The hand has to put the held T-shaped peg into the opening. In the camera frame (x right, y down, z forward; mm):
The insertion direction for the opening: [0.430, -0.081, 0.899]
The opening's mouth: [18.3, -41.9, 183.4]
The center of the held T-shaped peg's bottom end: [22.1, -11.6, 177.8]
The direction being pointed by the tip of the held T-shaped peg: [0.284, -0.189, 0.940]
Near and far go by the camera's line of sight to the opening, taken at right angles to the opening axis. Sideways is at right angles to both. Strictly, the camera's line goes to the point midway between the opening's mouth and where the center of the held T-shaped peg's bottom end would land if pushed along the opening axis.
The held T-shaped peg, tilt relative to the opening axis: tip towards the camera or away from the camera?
away
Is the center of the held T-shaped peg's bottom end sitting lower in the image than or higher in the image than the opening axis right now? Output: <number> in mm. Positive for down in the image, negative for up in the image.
28.1
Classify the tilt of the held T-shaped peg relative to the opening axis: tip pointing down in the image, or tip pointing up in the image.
up
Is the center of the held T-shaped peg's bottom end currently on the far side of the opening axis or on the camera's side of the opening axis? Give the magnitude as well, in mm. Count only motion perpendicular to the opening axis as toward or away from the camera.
camera's side, 12.0 mm
